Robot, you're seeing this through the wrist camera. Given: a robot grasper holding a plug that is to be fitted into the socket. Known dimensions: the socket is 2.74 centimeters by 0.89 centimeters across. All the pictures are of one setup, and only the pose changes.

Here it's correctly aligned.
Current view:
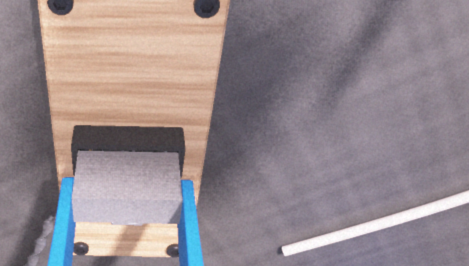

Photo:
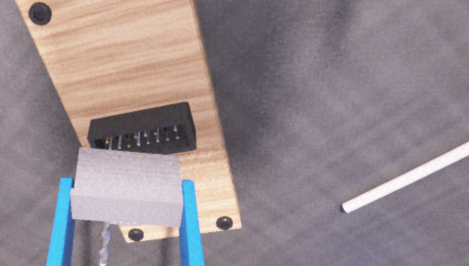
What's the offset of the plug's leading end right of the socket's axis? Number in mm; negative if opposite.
-3.5

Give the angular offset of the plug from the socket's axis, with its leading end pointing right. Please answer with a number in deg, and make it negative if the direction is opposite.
-3

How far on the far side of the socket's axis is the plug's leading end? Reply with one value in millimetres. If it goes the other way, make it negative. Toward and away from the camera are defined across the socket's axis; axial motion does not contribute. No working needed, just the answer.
-2.7

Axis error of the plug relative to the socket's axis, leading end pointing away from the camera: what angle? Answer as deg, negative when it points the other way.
0
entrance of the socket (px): (141,143)
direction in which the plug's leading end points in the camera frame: [0.01, -0.68, 0.74]

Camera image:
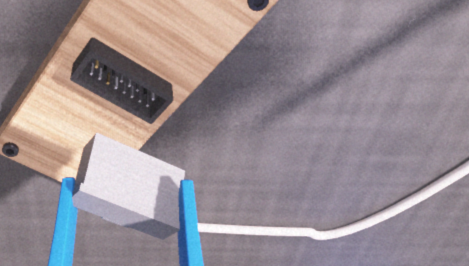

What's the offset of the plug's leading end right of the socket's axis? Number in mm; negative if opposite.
+3.9

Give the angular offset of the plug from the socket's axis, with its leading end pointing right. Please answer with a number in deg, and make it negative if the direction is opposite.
+8

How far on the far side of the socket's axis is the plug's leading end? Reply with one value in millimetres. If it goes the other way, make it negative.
+3.1

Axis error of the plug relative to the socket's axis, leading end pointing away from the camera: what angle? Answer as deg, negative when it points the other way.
-14
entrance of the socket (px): (122,89)
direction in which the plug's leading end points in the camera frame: [0.16, -0.82, 0.54]

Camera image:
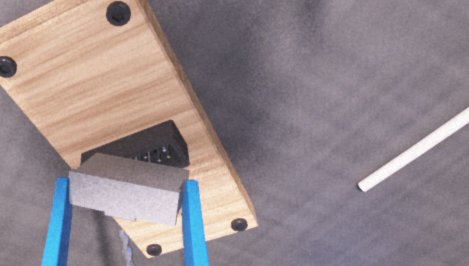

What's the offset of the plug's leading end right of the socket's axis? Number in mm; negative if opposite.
+1.9

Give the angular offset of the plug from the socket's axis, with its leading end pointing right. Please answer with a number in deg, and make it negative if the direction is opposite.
+17

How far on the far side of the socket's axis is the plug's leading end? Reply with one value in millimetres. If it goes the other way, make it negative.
-3.8

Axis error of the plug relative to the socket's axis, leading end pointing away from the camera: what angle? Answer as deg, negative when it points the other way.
+27
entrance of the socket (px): (134,169)
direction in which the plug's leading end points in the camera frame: [0.30, -0.29, 0.91]

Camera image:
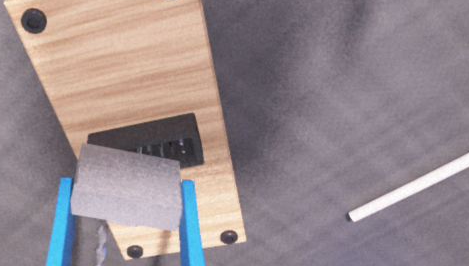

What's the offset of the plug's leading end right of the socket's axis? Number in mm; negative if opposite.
-4.8

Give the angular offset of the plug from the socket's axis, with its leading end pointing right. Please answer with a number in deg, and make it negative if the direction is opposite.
0

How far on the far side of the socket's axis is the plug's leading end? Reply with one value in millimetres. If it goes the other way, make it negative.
+1.2

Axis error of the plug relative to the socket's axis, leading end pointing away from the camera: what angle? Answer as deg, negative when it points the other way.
0
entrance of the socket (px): (145,158)
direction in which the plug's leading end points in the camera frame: [0.01, -0.68, 0.74]

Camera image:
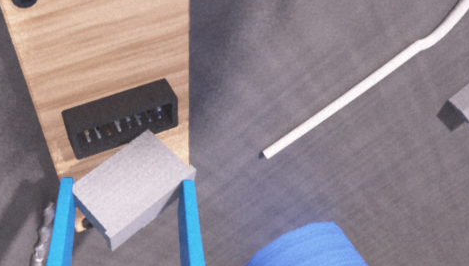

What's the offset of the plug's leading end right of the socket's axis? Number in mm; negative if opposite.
-8.1

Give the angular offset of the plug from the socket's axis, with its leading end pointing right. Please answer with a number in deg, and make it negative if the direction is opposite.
-18

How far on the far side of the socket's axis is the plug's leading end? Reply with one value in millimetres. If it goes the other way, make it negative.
+2.2

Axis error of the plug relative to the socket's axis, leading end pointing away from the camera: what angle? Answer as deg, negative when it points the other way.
-13
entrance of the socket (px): (126,128)
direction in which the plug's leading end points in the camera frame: [-0.65, -0.64, 0.40]

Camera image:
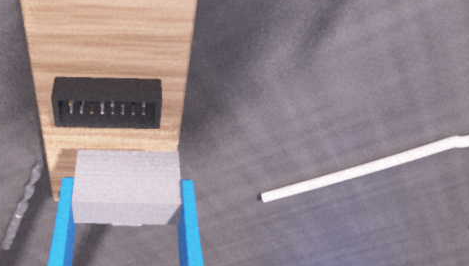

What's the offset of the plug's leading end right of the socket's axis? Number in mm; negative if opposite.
+6.4

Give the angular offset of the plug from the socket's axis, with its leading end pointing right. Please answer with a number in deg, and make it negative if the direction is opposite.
0

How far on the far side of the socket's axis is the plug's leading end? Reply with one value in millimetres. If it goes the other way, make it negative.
+4.6

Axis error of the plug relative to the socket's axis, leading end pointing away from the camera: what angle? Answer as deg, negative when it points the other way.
+1
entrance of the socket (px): (106,112)
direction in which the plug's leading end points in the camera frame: [0.02, -0.74, 0.67]

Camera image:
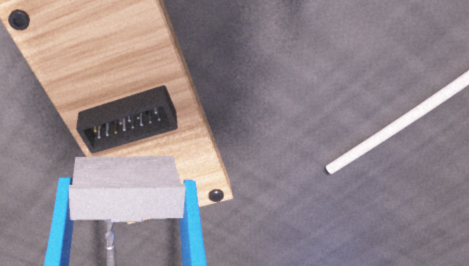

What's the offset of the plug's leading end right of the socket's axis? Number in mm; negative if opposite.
-0.5

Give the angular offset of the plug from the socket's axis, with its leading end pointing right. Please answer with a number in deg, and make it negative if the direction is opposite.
-3

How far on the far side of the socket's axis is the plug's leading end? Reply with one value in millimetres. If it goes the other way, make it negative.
-5.0

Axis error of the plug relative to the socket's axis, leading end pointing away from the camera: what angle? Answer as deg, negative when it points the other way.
+16
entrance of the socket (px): (126,128)
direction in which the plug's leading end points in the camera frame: [-0.04, -0.45, 0.89]
